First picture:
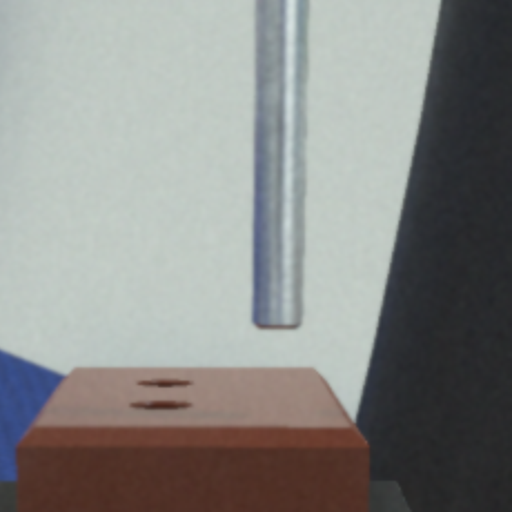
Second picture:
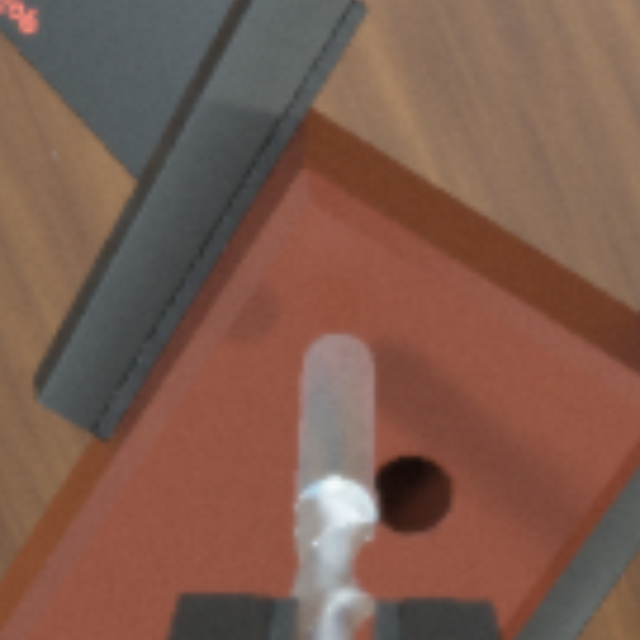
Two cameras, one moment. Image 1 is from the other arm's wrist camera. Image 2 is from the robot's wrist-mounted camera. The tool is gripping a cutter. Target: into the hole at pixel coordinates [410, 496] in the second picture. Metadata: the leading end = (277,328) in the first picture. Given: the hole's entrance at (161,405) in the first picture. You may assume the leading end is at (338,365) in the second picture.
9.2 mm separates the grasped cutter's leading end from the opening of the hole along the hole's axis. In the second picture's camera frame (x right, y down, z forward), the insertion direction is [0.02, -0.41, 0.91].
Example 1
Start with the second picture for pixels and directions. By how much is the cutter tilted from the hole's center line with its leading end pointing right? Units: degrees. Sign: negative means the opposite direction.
0.0

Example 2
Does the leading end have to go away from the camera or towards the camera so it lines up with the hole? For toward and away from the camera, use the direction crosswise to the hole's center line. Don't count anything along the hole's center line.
Away

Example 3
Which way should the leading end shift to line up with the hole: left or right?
Right

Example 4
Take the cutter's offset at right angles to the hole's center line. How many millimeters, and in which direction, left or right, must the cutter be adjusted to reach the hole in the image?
5 mm, right

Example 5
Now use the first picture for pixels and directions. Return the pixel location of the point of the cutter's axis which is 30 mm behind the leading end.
(282,22)

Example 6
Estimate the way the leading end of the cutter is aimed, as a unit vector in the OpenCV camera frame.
[0.00, 0.97, 0.24]

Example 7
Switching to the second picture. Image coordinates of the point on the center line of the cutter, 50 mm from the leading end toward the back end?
(334,612)

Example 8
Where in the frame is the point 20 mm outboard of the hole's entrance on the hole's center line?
(414,588)

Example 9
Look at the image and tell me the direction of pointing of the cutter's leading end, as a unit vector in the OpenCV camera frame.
[0.02, -0.41, 0.91]

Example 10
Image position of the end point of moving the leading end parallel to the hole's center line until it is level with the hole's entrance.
(338,329)

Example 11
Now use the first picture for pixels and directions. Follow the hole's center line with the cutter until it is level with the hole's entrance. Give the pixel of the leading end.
(276,416)
